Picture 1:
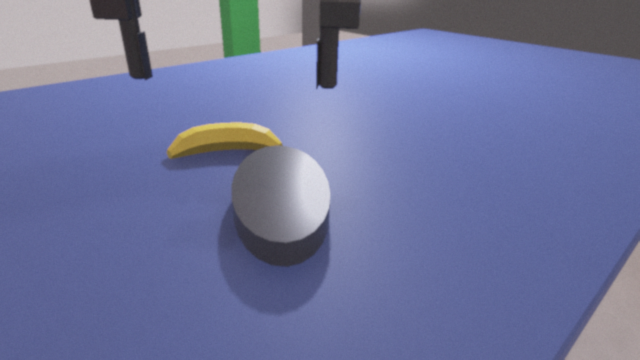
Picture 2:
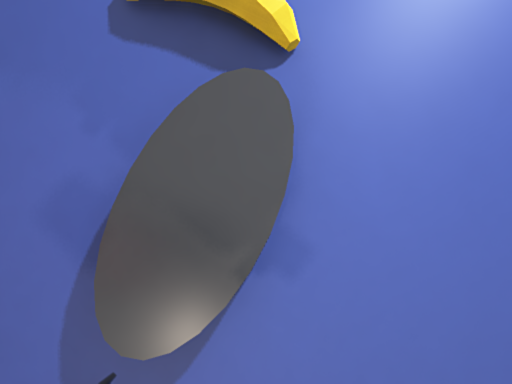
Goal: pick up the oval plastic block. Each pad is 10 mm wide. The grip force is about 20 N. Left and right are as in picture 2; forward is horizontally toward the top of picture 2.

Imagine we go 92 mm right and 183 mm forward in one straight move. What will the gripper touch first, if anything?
Nothing
